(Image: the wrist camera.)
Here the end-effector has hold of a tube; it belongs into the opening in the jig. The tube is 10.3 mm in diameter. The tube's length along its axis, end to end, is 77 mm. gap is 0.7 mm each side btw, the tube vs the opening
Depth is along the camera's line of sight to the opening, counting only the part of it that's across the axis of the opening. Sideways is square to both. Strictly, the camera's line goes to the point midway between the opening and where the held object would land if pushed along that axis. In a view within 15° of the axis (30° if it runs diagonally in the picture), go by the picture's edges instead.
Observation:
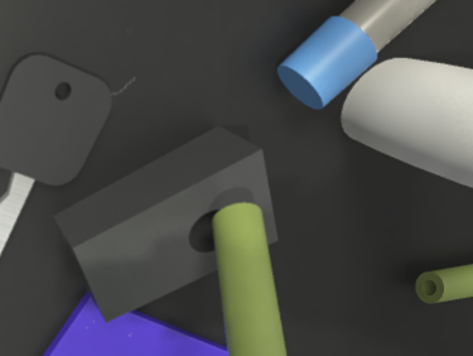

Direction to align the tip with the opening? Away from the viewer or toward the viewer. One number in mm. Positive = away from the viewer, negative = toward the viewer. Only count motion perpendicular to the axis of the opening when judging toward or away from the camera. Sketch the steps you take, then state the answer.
Tip at [236, 218], opening at [211, 231]
Gap along the axis ≈ 8.1 mm
Pushed straight in, it lands at [219, 205]
Its miss has a component of 12.8 px toward the viewer
Scale that way ≈ 3.23 px/mm
Offset = 12.8 / 3.23 = 4.0 mm
Final answer: 4.0
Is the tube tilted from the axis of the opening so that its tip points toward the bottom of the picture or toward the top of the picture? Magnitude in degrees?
Up, 29°
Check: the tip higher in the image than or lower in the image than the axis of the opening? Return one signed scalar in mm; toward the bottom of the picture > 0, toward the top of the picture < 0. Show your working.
Tip at [236, 218], opening at [211, 231]
Gap along the axis ≈ 8.1 mm
Pushed straight in, it lands at [219, 205]
Its miss has a component of 25.5 px toward the top of the picture
Scale that way ≈ 4.55 px/mm
Offset = 25.5 / 4.55 = 5.6 mm
Final answer: -5.6
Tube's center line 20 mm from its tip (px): [247, 290]
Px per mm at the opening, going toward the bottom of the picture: 4.4
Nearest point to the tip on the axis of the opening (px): [227, 245]
